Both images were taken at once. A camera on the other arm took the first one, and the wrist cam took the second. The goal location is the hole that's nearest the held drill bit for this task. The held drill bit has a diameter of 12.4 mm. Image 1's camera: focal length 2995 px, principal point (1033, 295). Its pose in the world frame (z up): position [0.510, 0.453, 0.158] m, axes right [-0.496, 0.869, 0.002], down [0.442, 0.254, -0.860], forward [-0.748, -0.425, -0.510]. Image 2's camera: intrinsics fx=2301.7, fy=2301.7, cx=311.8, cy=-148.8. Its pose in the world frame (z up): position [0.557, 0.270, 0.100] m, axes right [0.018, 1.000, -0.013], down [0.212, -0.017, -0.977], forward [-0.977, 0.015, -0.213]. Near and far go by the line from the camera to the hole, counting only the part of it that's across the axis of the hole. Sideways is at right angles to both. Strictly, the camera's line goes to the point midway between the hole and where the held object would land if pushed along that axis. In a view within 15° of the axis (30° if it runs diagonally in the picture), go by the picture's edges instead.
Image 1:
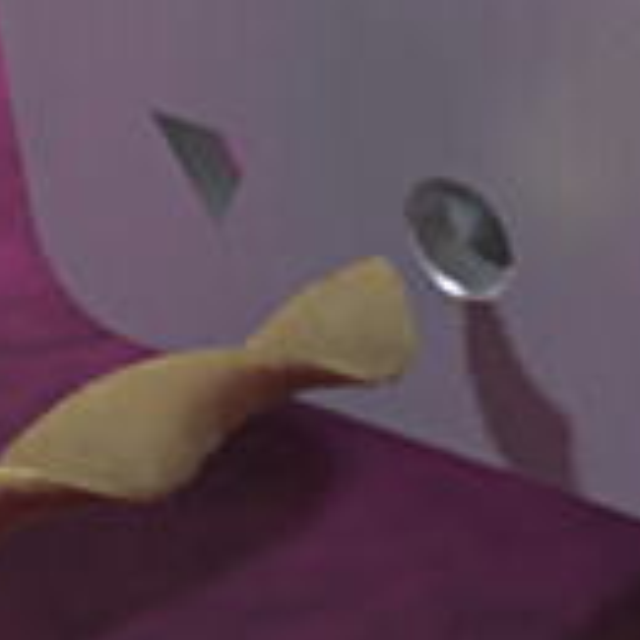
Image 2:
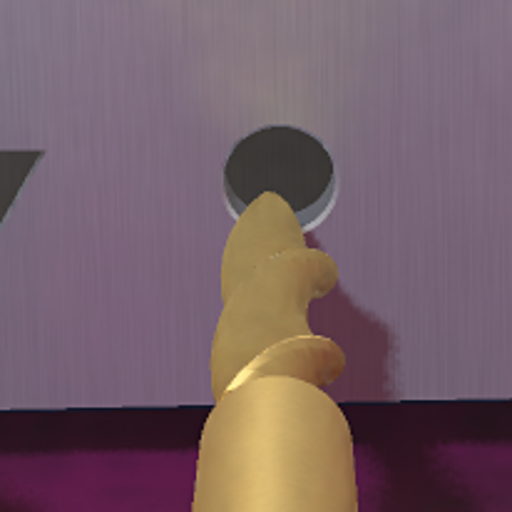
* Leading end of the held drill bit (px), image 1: (391, 314)
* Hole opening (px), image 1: (458, 239)
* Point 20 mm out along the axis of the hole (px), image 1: (327, 327)
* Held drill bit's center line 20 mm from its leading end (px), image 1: (250, 382)
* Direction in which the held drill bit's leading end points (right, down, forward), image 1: [0.50, -0.32, 0.81]
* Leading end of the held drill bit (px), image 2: (280, 244)
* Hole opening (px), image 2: (279, 181)
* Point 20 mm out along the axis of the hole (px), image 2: (281, 247)
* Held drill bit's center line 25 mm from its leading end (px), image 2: (279, 306)
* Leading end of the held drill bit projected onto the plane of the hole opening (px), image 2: (279, 208)
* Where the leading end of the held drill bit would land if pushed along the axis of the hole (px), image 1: (460, 267)
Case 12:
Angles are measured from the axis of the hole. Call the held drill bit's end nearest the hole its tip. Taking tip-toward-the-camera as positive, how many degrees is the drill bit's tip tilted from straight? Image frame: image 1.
-5 degrees
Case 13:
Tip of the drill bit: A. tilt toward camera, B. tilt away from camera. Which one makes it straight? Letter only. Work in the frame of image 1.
A
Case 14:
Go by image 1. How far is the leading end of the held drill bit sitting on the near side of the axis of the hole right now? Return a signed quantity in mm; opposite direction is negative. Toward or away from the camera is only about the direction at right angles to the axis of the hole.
-2.2
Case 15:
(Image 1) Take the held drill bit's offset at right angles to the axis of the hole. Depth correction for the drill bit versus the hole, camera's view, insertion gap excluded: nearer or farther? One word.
nearer
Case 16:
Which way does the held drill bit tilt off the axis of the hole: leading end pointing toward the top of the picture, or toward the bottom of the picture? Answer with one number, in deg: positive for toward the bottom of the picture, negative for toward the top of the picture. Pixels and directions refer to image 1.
6
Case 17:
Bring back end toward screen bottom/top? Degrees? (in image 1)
Toward screen bottom, 6°
